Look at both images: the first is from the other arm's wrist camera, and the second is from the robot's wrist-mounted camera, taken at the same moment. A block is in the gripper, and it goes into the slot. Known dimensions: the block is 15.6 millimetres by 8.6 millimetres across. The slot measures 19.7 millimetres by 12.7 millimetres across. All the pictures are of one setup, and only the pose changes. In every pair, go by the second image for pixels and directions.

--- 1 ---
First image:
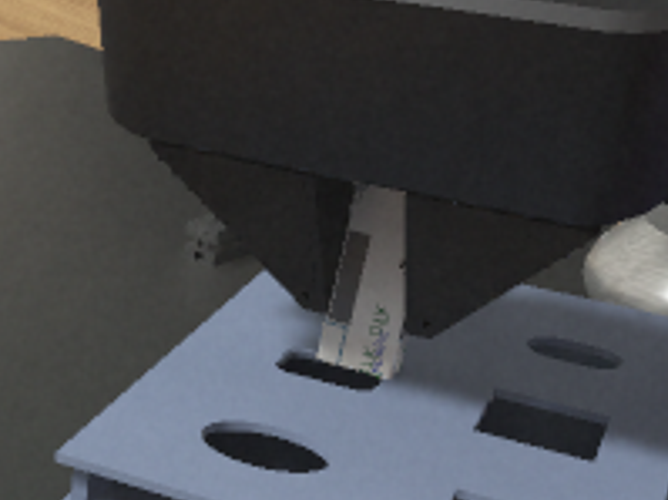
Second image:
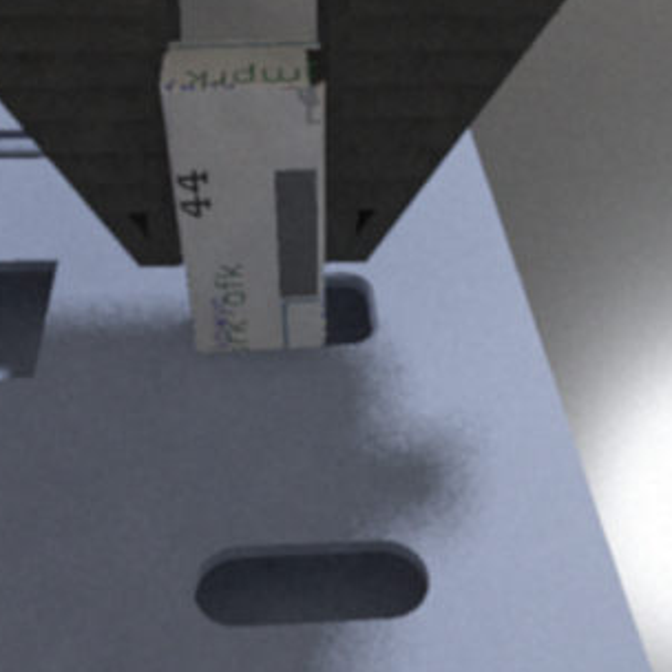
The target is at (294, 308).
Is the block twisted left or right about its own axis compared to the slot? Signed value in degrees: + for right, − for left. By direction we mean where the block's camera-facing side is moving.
0
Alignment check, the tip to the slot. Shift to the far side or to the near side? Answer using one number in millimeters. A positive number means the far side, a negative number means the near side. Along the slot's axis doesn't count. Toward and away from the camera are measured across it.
3.9
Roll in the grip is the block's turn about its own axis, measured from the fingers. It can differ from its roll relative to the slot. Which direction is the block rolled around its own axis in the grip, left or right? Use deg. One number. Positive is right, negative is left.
0
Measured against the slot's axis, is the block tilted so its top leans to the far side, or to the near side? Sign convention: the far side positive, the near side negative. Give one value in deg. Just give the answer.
-4
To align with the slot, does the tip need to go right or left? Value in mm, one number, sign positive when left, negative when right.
-4.3
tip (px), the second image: (259, 324)

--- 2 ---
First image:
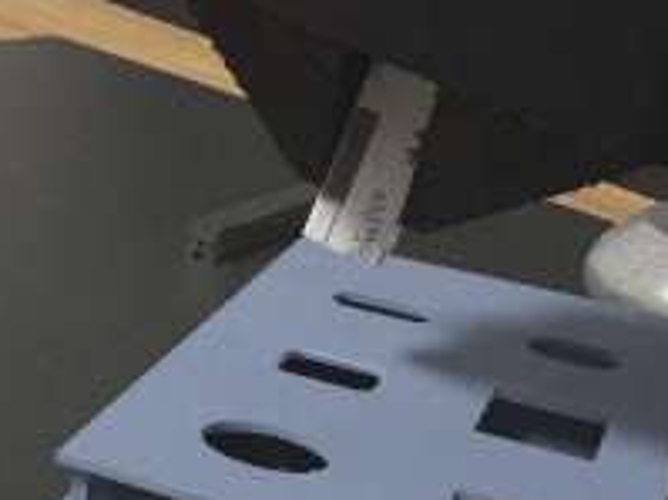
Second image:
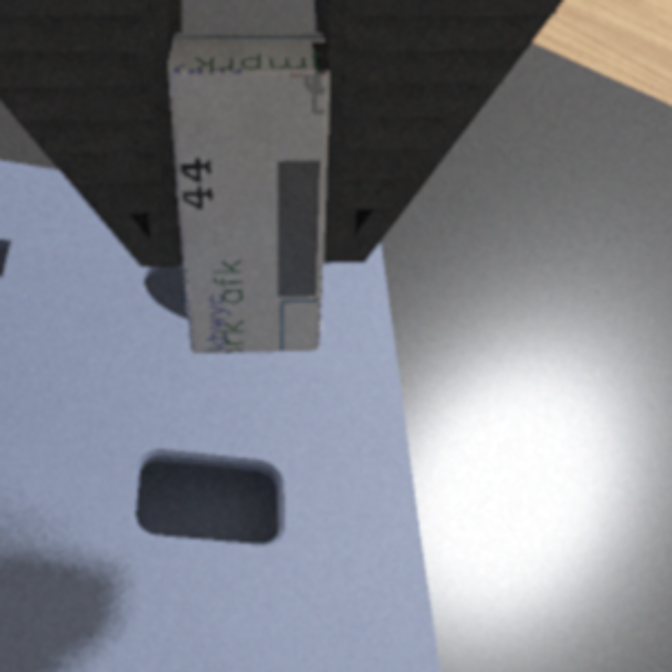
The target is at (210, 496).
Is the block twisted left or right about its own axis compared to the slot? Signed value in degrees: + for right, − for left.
0
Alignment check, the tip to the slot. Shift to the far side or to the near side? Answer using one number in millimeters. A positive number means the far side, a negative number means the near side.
-5.6
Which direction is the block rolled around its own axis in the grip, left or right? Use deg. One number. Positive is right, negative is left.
0
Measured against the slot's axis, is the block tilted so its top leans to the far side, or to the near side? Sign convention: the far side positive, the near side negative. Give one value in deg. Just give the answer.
2
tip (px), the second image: (255, 328)

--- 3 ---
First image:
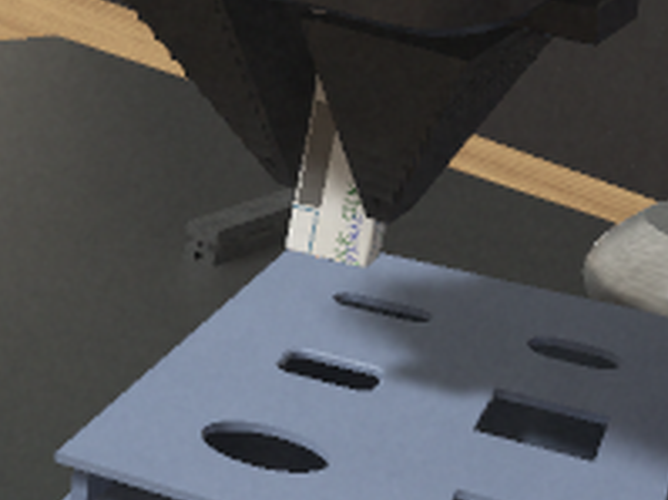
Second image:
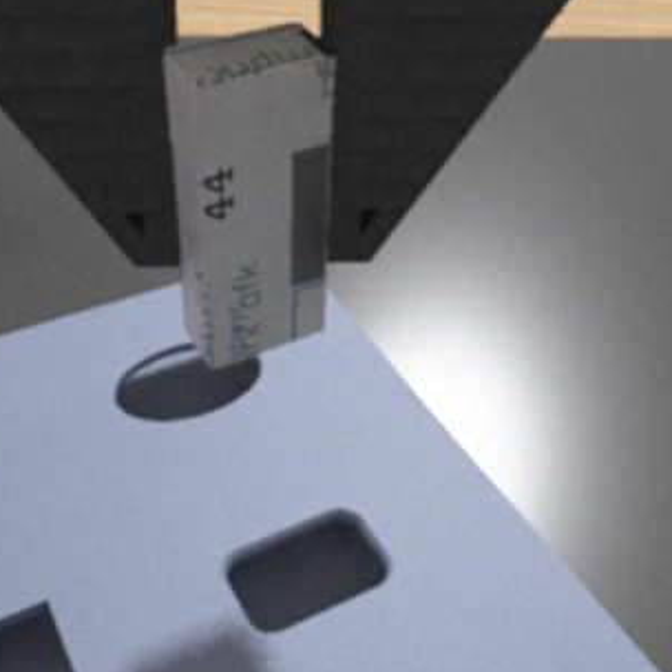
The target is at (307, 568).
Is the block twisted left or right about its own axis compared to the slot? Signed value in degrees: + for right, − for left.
0
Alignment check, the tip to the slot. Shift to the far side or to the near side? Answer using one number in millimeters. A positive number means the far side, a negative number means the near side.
-13.3
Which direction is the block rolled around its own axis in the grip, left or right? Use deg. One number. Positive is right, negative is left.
25
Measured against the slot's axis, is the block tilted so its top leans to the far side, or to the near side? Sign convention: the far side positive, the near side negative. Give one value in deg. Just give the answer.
-2
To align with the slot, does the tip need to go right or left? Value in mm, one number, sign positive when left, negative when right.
-6.5
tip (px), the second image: (255, 328)

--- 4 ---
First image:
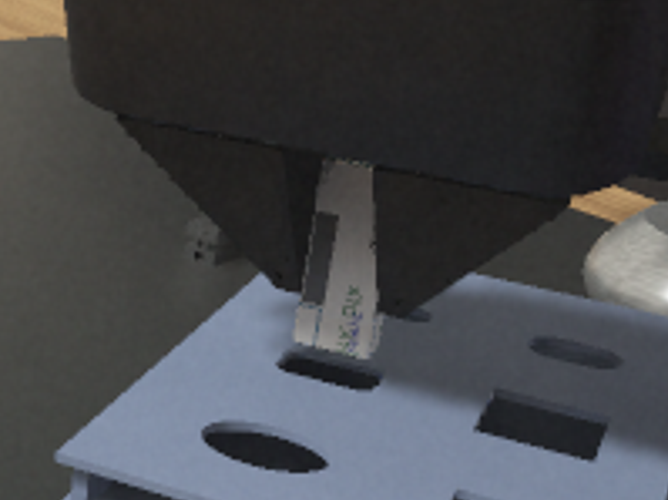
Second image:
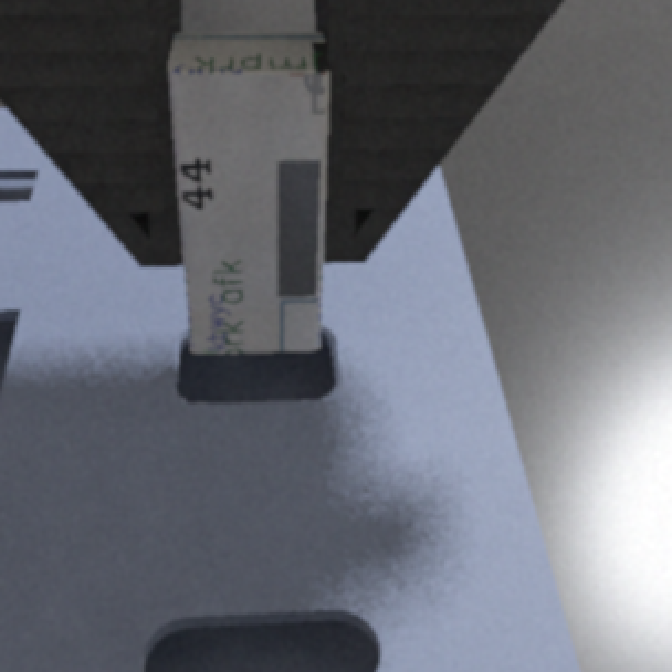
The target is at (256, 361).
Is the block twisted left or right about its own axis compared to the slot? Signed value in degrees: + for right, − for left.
0
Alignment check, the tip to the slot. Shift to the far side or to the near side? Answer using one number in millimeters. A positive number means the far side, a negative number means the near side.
0.0
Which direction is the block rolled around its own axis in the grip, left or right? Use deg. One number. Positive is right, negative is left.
0
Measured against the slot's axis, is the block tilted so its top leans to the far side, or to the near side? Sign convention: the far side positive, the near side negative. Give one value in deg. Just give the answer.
0
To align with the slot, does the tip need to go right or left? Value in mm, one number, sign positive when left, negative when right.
0.0
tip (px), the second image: (255, 328)

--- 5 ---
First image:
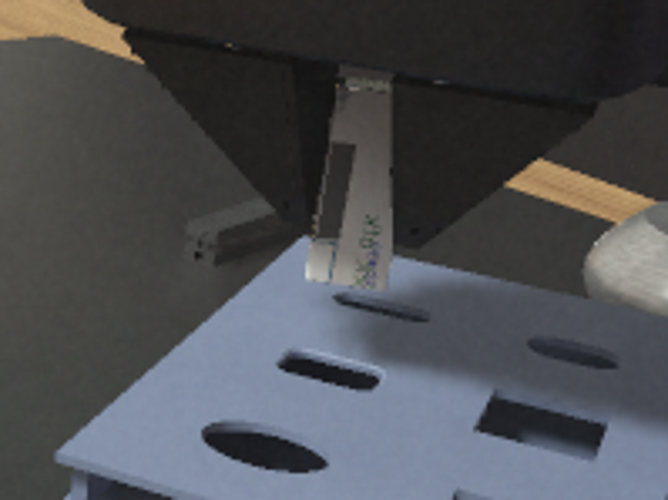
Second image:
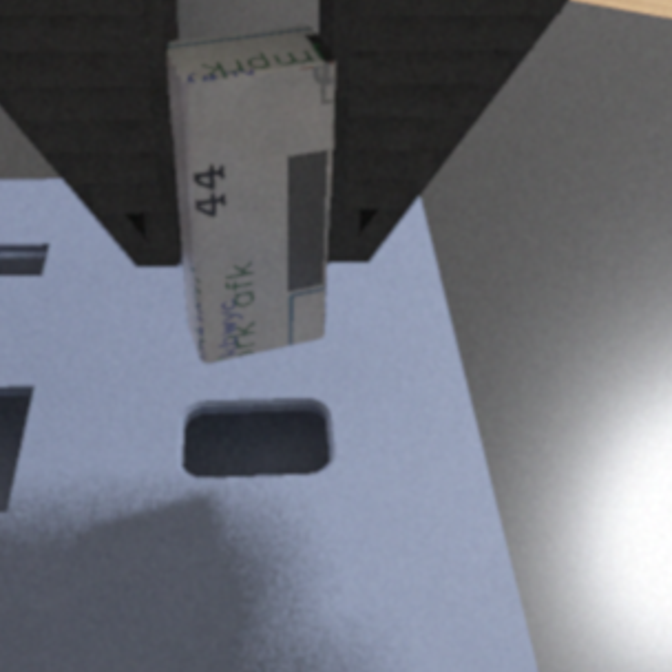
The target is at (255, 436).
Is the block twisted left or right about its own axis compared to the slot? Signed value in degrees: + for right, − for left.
15
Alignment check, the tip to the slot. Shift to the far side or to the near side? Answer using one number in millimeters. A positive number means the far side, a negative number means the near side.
0.0
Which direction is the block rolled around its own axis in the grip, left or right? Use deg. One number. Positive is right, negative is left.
15
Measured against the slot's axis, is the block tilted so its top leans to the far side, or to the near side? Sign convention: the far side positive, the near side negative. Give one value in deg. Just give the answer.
-1
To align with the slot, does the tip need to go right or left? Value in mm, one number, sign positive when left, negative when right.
0.3
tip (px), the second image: (255, 328)
